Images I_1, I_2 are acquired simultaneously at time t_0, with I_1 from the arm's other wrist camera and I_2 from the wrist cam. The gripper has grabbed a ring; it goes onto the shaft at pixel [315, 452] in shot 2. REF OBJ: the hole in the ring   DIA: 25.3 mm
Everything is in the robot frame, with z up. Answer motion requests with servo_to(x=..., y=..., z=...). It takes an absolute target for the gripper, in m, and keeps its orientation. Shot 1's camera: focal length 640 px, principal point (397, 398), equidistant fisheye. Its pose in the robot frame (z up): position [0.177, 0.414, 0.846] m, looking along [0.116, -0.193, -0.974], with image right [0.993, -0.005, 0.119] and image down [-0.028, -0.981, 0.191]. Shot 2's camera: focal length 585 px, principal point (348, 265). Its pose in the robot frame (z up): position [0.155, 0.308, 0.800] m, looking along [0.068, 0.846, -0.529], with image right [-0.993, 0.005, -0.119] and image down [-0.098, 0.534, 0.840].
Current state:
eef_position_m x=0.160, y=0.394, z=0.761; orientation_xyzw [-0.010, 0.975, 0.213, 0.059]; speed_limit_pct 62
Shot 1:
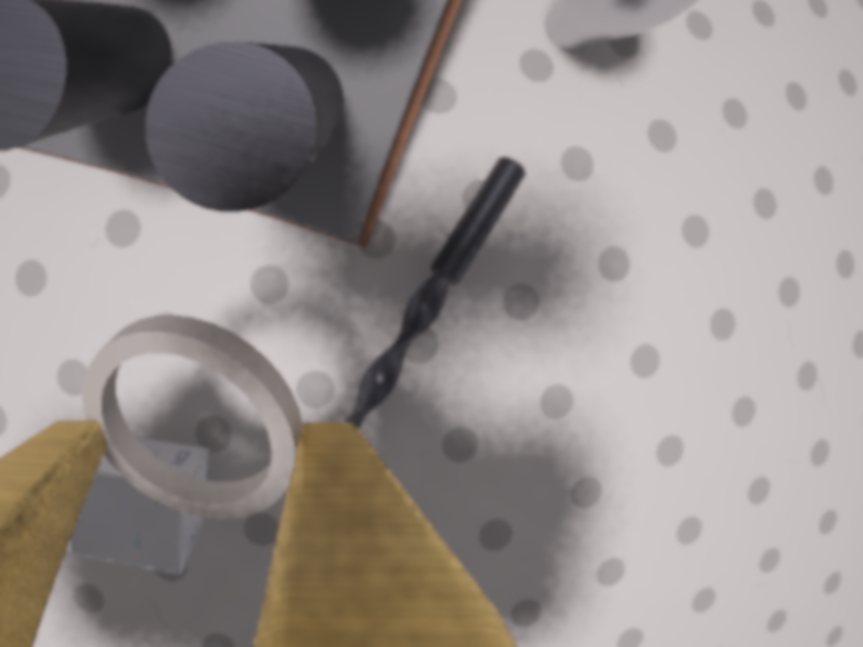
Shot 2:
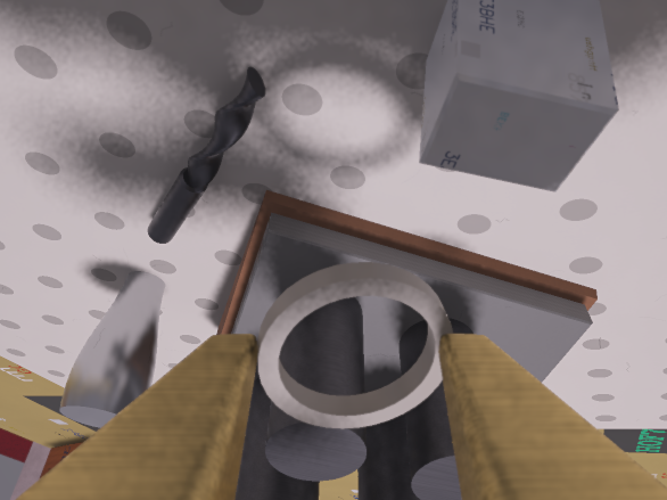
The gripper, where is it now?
x=0.160, y=0.394, z=0.761
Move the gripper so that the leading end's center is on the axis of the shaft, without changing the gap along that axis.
servo_to(x=0.166, y=0.429, z=0.774)
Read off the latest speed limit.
62%
